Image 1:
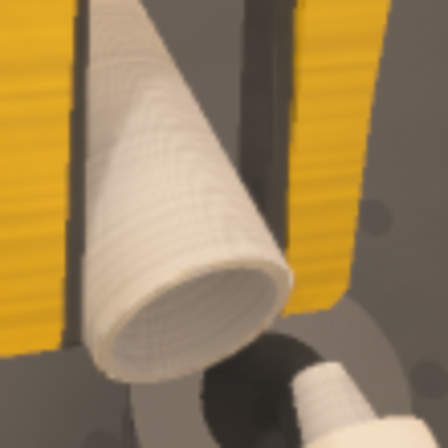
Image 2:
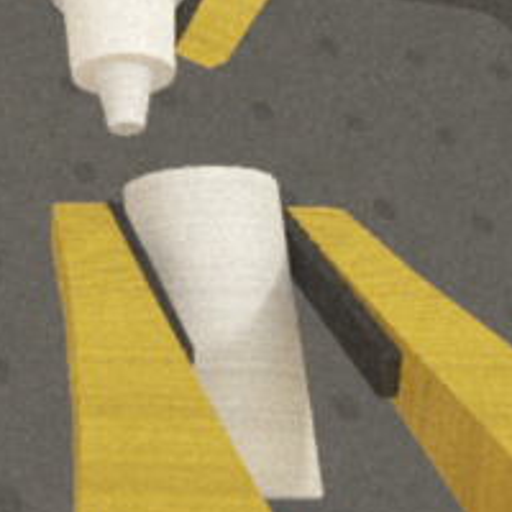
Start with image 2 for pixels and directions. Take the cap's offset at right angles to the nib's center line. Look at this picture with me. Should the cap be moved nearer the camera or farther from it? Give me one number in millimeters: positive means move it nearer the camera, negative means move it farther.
+3.2 mm

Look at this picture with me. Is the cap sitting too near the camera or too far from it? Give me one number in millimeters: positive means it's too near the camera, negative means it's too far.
-3.2 mm

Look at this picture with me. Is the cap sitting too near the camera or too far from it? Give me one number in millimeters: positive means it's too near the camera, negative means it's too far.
-3.2 mm

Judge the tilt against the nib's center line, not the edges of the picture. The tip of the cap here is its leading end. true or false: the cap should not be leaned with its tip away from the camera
false

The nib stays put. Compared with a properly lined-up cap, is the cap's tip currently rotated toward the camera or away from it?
The tip is rotated 6° toward the camera.

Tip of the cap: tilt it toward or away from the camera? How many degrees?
Away, 6°

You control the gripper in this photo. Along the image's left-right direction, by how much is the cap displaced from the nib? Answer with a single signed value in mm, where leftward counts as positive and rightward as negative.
-8.1 mm

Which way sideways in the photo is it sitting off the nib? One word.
right

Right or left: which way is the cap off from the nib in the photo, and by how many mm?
Right, 8.1 mm
